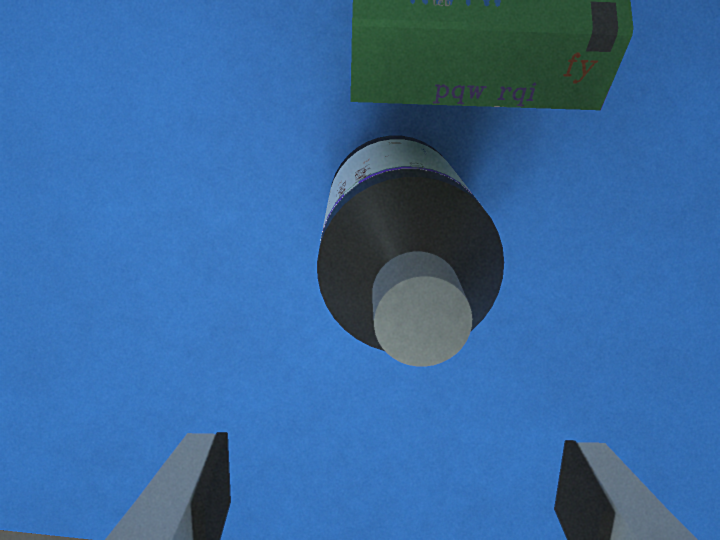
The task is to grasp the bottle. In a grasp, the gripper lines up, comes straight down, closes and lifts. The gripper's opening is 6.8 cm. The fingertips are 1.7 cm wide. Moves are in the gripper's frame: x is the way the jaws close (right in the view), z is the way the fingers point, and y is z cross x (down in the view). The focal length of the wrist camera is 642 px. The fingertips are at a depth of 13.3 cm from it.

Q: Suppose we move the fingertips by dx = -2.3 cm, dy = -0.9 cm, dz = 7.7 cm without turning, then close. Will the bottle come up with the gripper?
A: No.

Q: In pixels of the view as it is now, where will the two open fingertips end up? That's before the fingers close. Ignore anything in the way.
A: (203, 289) and (418, 295)

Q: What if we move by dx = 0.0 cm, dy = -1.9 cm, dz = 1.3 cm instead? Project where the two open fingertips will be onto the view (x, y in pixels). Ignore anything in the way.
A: (237, 354) and (552, 362)

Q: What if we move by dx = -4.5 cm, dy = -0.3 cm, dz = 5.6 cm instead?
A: (107, 332) and (346, 338)

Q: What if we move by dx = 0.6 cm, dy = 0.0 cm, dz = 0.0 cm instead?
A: (256, 467) and (585, 475)
